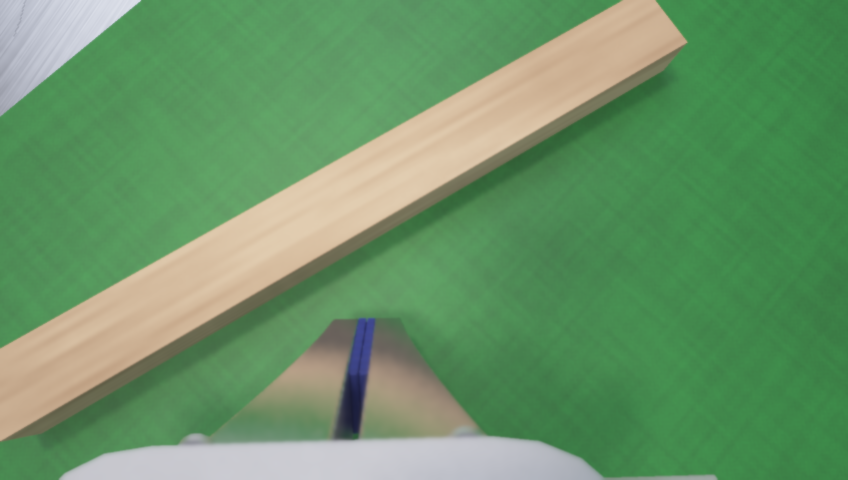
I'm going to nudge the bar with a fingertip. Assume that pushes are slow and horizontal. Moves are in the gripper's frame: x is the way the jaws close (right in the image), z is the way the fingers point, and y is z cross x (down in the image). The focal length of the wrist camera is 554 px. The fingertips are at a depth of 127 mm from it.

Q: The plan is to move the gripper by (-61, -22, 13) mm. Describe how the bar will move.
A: It slides, and turns clockwise by about 20° (seen from above).

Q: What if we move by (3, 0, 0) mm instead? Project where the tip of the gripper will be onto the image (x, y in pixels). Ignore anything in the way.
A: (382, 344)

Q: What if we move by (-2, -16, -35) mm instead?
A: (336, 364)

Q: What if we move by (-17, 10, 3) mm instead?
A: (298, 378)
